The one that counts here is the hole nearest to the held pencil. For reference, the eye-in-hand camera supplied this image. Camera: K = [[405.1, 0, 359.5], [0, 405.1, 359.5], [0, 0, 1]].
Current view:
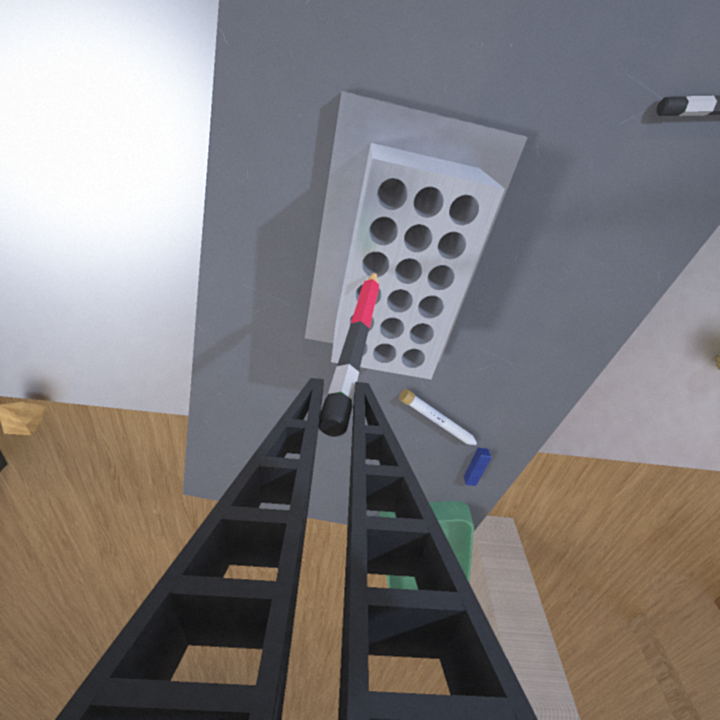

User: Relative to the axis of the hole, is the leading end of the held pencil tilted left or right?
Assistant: Right

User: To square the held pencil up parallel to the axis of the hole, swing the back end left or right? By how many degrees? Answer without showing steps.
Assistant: Right, 7°

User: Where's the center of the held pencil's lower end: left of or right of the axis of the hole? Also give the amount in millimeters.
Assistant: 0 mm

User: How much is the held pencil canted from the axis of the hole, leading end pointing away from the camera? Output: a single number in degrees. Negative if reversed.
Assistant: +1

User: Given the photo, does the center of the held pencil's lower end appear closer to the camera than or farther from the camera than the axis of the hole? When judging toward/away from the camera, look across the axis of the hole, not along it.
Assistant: Farther

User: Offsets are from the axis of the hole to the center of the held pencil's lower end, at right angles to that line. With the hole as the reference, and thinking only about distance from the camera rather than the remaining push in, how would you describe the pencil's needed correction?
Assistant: Closer to the camera
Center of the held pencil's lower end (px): [375, 272]
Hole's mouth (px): [375, 264]
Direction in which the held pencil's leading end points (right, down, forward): [0.14, -0.56, 0.81]
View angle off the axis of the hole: 22°
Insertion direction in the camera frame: [0.01, -0.57, 0.82]
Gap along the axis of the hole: 2 mm
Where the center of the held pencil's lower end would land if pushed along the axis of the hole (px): [374, 270]
